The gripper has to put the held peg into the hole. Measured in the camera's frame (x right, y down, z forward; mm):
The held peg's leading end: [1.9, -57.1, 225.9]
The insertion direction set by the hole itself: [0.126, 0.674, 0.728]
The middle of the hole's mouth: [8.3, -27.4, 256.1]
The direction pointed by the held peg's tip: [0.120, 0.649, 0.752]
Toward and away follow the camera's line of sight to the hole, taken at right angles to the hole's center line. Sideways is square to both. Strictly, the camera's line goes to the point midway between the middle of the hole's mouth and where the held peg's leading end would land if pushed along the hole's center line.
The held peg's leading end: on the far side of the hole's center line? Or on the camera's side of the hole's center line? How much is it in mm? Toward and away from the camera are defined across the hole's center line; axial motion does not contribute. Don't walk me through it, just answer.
Far side, 1.4 mm
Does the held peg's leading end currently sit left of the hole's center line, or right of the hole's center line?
Left
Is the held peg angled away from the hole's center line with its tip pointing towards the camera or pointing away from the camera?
Away
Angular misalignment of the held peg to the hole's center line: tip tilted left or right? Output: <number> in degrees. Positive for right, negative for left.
0
